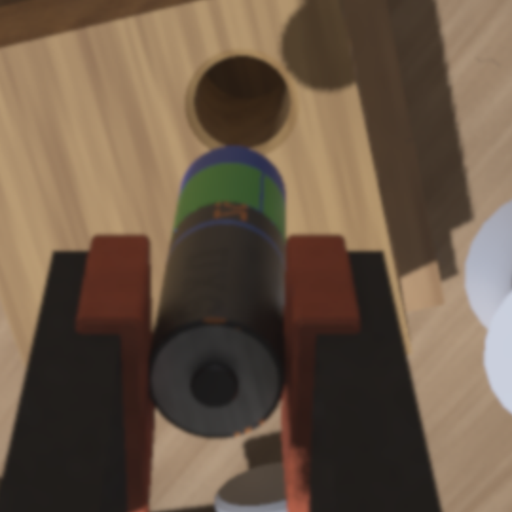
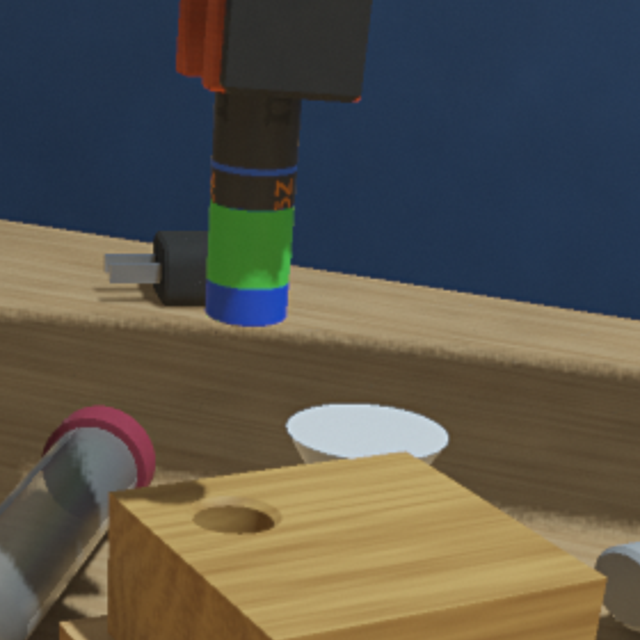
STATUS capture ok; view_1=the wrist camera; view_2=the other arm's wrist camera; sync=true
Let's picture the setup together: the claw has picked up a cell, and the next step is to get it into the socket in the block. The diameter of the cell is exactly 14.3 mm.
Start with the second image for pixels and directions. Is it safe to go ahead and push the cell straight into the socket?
Yes. It's lined up and straight, so push it straight in.
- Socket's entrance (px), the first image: (241, 105)
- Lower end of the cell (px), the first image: (233, 195)
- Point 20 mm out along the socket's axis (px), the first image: (237, 149)
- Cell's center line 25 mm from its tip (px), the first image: (225, 276)
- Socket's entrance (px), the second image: (233, 514)
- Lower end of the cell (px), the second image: (245, 316)
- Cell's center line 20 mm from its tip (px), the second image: (252, 197)
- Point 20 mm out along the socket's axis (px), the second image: (239, 411)
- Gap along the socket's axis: 37.2 mm
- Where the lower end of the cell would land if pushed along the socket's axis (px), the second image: (234, 514)
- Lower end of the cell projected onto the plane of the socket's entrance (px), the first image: (241, 105)

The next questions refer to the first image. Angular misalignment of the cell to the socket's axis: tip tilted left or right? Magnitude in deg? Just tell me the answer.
0.0 degrees
